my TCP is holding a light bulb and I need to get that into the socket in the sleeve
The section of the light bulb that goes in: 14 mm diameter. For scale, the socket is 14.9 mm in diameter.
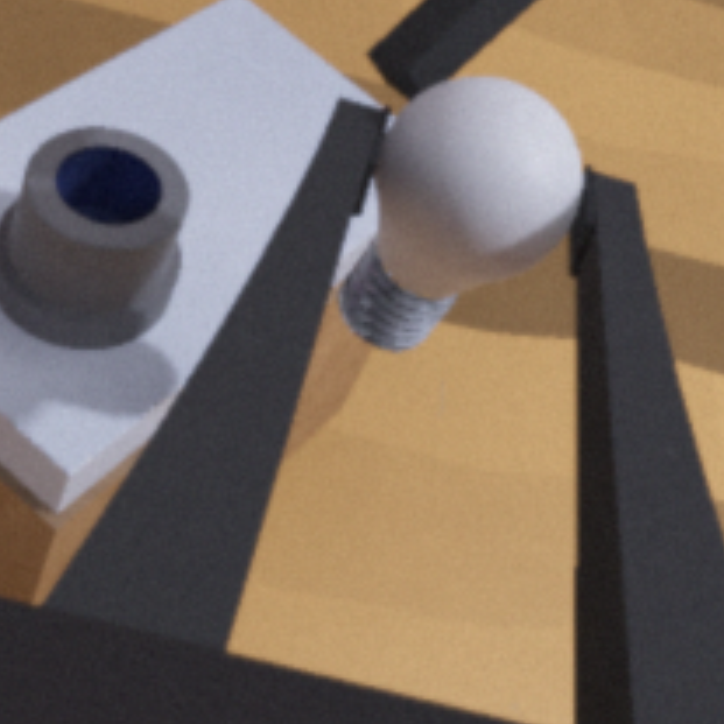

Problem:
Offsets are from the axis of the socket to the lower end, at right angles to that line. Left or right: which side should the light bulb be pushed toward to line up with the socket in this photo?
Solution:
left
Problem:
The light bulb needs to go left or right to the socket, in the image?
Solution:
Left
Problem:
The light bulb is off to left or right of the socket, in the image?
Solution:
Right
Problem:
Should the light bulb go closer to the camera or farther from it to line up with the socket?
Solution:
Farther
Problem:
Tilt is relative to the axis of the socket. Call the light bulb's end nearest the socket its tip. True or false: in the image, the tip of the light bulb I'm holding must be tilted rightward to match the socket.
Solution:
True
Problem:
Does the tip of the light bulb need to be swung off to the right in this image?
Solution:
Yes.
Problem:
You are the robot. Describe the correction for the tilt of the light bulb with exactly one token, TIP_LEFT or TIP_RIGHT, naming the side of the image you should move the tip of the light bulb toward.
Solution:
TIP_RIGHT
